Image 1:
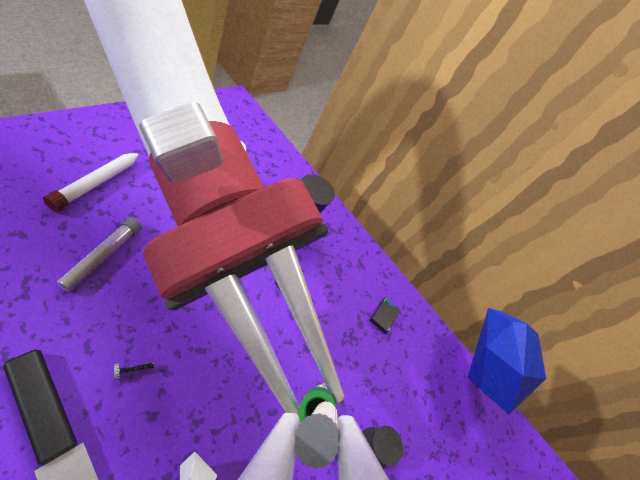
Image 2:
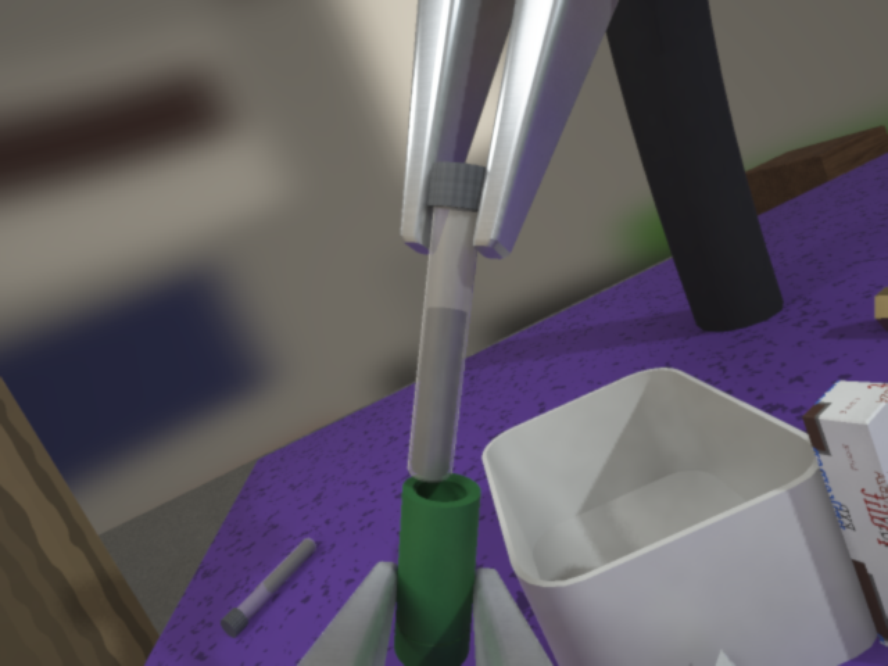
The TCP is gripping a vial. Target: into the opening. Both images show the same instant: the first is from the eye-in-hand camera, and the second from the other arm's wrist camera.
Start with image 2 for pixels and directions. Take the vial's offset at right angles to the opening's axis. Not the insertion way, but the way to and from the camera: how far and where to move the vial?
2.7 mm closer to the camera
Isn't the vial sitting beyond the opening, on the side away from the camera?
Yes
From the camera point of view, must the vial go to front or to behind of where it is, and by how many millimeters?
To front, 2.7 mm
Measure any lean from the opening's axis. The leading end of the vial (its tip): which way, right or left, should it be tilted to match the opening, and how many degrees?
Right, 3°
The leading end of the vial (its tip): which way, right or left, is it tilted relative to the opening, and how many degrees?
Left, 3°
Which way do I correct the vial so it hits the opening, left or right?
right
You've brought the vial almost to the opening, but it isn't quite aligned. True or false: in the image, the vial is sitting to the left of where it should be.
True
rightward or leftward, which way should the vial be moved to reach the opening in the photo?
rightward
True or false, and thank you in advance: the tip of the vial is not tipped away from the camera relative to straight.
False
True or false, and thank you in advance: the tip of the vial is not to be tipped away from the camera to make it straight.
True
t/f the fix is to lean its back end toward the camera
false
